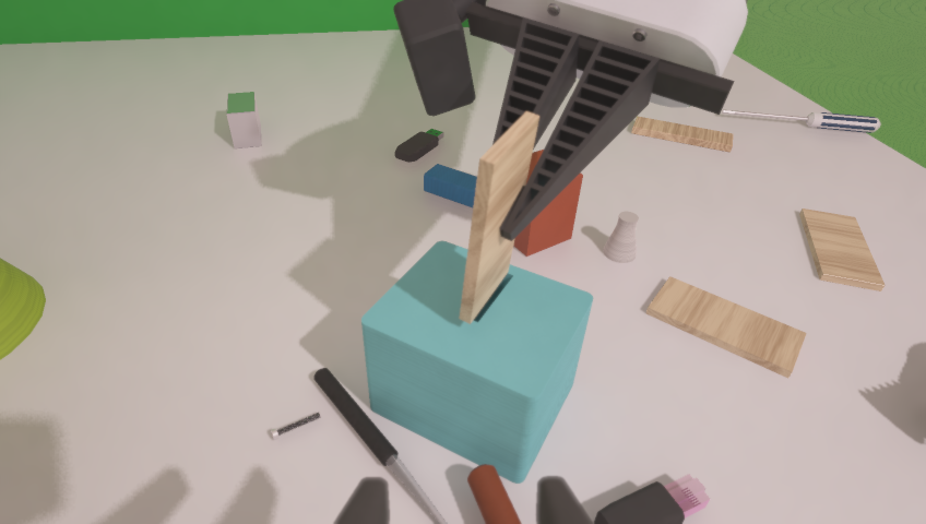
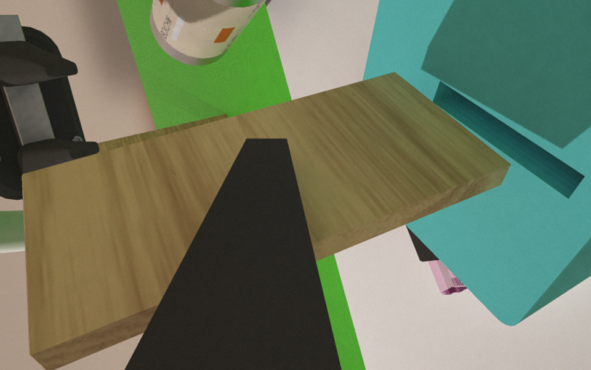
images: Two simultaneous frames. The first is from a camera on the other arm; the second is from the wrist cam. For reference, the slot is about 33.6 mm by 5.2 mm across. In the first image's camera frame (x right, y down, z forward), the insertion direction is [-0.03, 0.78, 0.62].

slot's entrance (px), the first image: (491, 295)
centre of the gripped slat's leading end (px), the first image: (484, 294)
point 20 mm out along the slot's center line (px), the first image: (494, 258)
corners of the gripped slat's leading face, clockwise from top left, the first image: (497, 267), (508, 272), (470, 324), (459, 319)
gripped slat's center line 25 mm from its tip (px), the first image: (492, 249)
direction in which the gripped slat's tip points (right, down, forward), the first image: [-0.09, 0.71, 0.70]
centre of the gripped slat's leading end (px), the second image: (443, 122)
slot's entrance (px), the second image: (497, 133)
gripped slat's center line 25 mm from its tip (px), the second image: (332, 159)
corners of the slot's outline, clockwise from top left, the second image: (439, 80), (584, 176), (568, 199), (432, 102)
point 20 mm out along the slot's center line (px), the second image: (420, 160)
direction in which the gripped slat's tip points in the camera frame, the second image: [0.90, -0.31, 0.31]
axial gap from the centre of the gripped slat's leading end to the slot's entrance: 6.7 mm
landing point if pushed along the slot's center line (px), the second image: (466, 114)
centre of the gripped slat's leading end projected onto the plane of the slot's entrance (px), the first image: (483, 306)
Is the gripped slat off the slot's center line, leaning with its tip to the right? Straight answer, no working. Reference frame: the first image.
no
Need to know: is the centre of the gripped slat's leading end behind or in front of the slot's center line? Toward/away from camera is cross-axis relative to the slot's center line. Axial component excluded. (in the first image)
in front
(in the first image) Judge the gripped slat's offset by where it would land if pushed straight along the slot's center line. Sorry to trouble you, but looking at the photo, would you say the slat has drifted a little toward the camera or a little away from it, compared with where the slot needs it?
toward
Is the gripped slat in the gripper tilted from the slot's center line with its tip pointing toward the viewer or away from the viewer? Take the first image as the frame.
away
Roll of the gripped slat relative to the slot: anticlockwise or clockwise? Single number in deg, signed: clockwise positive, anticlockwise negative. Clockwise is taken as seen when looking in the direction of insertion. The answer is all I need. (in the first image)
0
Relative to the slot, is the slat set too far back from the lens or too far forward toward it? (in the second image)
Too far back from the lens, 5.5 mm.
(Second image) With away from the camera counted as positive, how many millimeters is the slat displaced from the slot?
5.5 mm
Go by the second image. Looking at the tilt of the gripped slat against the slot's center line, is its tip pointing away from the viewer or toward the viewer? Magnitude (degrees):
7° toward
